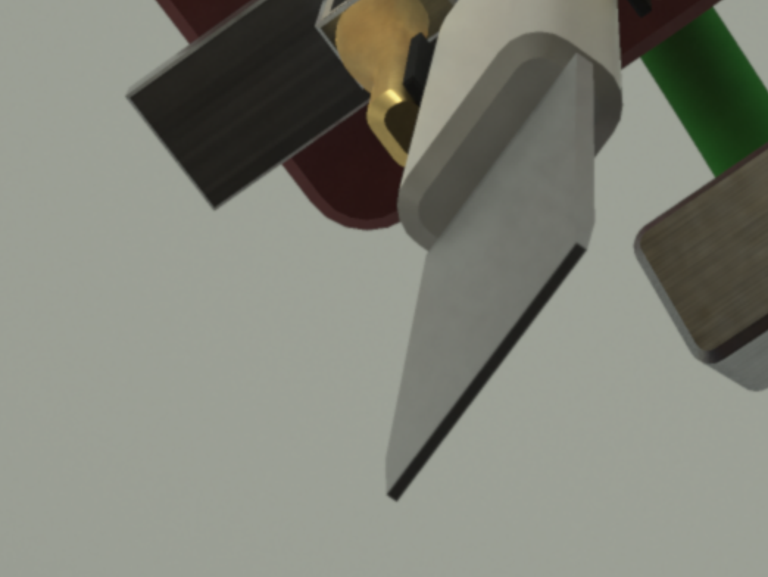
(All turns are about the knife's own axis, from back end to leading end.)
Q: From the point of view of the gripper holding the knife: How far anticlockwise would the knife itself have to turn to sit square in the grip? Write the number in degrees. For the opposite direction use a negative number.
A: 18
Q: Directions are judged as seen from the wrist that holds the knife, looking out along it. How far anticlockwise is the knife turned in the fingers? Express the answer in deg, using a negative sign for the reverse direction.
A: -18
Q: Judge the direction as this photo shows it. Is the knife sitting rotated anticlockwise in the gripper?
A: yes
